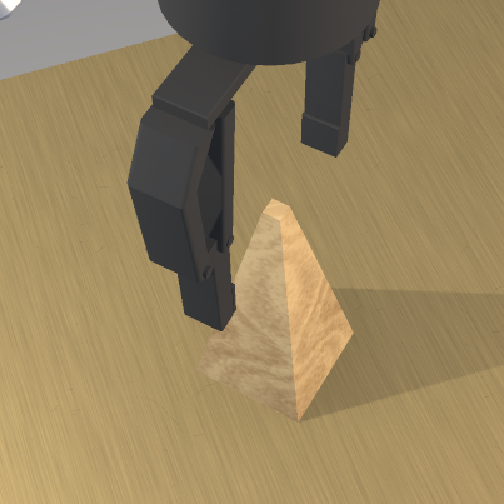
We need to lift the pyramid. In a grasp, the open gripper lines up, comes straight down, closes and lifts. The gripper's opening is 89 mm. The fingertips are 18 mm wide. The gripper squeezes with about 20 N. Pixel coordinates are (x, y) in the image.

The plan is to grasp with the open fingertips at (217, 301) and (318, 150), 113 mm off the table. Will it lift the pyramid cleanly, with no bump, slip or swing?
Yes.
